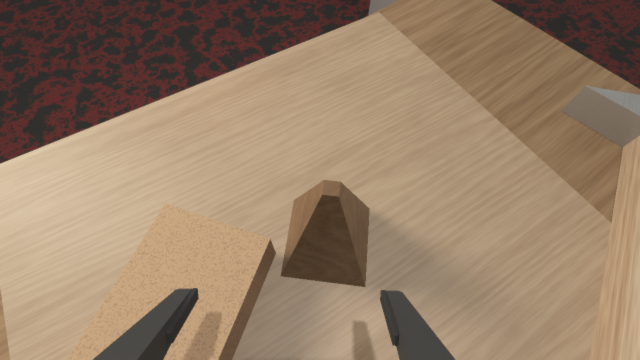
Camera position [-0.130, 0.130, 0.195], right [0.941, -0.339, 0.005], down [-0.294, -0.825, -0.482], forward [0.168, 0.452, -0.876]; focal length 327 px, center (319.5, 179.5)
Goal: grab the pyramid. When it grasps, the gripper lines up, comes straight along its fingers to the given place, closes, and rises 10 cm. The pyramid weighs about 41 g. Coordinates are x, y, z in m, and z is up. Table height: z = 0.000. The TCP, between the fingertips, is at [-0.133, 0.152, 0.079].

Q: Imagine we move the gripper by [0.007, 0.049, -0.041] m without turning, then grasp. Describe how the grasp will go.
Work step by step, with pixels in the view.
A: Open fingertips: [220, 209] and [338, 211]
Their height above the table: 0.037 m
Way in: a finger hits the pyramid at [347, 224].
Answer: A finger hits the pyramid on the way in.
